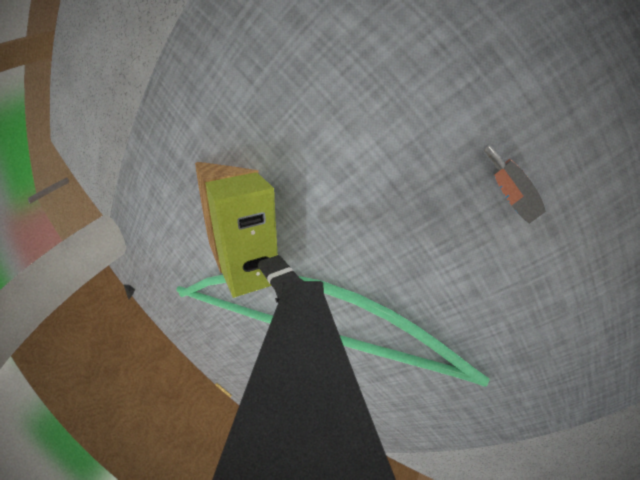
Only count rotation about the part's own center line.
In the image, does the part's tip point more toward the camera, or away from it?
Away
